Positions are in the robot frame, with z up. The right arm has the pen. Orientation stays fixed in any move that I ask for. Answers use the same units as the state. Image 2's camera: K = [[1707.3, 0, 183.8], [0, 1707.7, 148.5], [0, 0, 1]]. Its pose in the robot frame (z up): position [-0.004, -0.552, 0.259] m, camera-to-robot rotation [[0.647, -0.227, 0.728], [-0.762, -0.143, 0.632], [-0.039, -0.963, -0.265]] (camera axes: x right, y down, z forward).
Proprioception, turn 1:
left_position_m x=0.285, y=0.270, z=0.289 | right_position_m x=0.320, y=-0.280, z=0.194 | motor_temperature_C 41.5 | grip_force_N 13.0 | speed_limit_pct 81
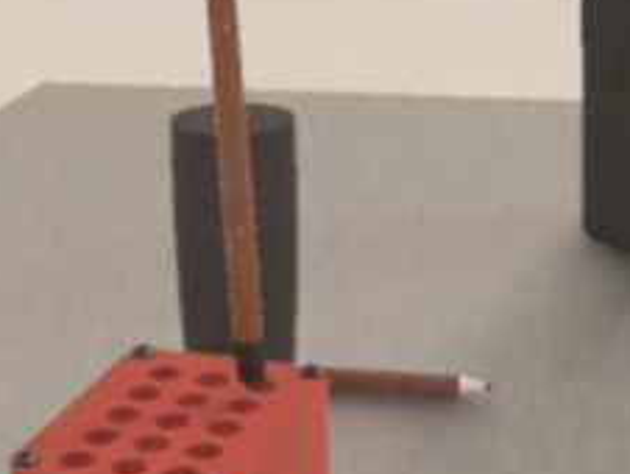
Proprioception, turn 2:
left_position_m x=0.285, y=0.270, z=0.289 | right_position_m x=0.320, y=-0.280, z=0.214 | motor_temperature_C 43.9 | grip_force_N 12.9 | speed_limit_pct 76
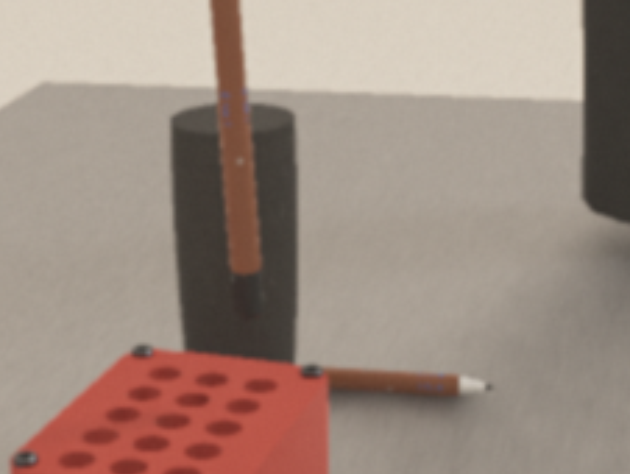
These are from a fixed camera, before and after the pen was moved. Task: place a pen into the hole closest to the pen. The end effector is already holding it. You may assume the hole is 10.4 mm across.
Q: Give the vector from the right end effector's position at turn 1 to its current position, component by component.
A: x=0.000, y=0.000, z=0.020

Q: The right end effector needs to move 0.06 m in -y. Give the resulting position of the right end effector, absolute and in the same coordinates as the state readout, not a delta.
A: x=0.320, y=-0.340, z=0.214

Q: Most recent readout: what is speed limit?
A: 76%
